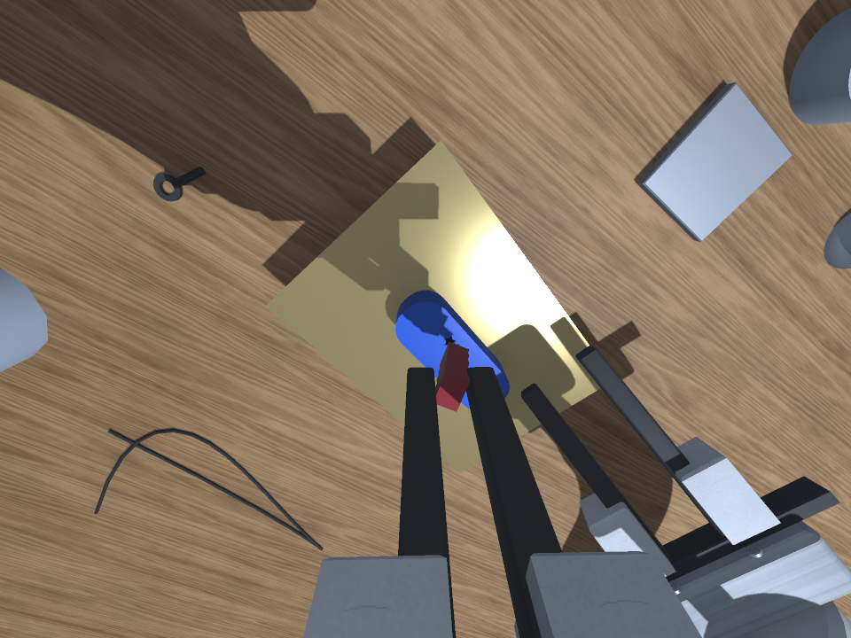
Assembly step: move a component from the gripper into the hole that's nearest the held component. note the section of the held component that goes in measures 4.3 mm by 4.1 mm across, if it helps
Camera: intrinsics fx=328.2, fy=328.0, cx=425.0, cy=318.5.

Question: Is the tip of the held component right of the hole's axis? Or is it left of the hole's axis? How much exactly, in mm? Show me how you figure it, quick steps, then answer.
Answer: Tip at [455, 346], hole at [449, 341]
Gap along the axis ≈ 5.9 mm
Pushed straight in, it lands at [453, 340]
Its miss has a component of 4.2 px right
Scale that way ≈ 2.23 px/mm
Offset = 4.2 / 2.23 = 1.9 mm
=> Right, 1.9 mm
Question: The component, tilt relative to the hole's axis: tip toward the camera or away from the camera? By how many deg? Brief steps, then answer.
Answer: Tip at [455, 346]
30 mm back along its center line: [452, 376]
If it were straight, that would be at [464, 389]
The difference has a component of 14.1 px toward the camera
At about 2.37 px/mm, that's 14.1 / 2.37 = 5.9 mm
Its back end leans asin(5.9 / 30) = 11° that way, so its tip points away from the camera
=> Away, 11°
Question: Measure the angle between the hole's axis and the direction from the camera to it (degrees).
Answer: 29°
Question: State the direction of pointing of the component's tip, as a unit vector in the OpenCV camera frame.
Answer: [0.12, -0.25, 0.96]
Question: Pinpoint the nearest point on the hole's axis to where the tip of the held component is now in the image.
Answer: [450, 348]
